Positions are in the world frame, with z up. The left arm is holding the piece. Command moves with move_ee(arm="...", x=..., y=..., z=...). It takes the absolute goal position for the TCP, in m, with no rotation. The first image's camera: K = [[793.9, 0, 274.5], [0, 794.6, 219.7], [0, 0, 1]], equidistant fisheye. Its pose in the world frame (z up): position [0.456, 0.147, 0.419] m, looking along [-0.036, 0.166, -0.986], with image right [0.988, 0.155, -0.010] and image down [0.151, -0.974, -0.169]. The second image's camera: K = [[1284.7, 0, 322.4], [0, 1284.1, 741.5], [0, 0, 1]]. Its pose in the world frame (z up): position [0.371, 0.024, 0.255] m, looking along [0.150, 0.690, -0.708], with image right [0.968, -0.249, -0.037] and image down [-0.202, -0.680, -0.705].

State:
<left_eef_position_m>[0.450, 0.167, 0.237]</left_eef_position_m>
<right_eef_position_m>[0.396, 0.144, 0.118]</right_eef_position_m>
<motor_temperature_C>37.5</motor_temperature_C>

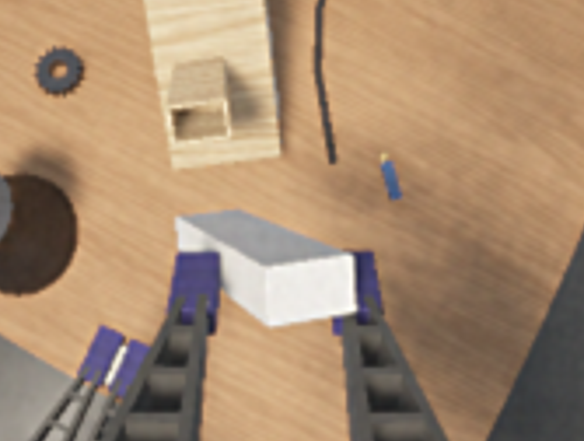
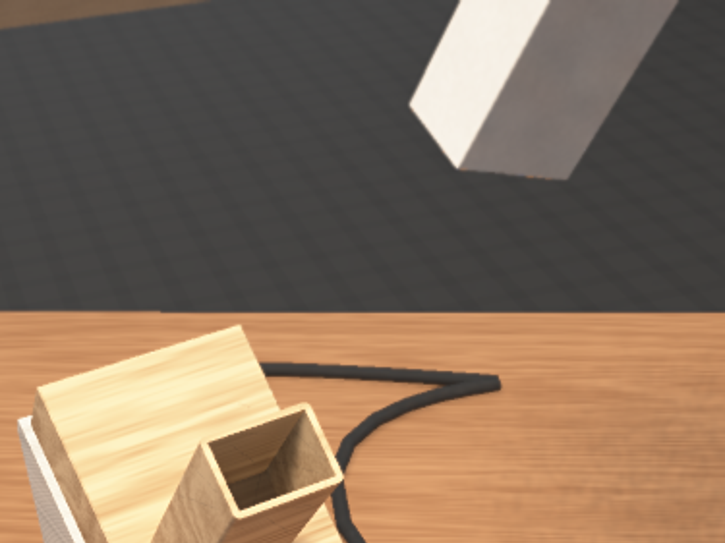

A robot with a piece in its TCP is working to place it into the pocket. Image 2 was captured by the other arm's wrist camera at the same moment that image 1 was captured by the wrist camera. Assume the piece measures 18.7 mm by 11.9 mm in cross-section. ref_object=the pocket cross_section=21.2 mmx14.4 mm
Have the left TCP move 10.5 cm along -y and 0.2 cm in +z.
move_ee(arm="left", x=0.450, y=0.062, z=0.239)

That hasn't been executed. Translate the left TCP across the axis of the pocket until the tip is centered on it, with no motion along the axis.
move_ee(arm="left", x=0.446, y=0.165, z=0.236)
